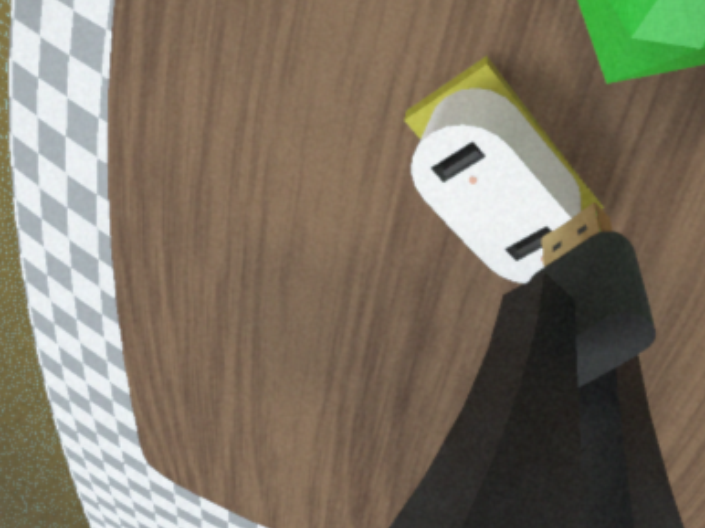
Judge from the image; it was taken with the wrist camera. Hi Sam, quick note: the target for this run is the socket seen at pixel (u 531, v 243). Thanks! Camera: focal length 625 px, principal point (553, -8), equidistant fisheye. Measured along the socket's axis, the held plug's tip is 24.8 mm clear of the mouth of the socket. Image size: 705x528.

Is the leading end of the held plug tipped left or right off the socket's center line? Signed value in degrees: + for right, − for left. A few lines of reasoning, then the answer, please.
Leading end at (575, 227)
30 mm back along its center line: (591, 345)
If it were straight, that would be at (578, 350)
The difference has a component of 12.7 px right
At about 7.35 px/mm, that's 12.7 / 7.35 = 1.7 mm
Its tail end leans asin(1.7 / 30) = 3° that way, so its leading end points left
Answer: -3

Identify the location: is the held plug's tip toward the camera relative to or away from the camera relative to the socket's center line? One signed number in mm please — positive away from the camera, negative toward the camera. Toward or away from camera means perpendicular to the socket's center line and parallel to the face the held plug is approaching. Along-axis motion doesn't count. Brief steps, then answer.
Leading end at (575, 227), socket at (531, 243)
Gap along the axis ≈ 24.8 mm
Pushed straight in, it lands at (573, 159)
Its miss has a component of 85.7 px toward the camera
Scale that way ≈ 3.74 px/mm
Offset = 85.7 / 3.74 = 22.9 mm
Answer: -22.9

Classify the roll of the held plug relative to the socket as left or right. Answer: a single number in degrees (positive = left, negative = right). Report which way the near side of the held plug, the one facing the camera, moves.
3
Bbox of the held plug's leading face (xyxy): [540, 201, 610, 253]
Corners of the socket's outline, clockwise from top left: (503, 248), (547, 224), (559, 238), (516, 262)
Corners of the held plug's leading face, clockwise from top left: (540, 237), (594, 201), (610, 217), (556, 253)
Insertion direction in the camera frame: [0.02, -0.25, 0.97]
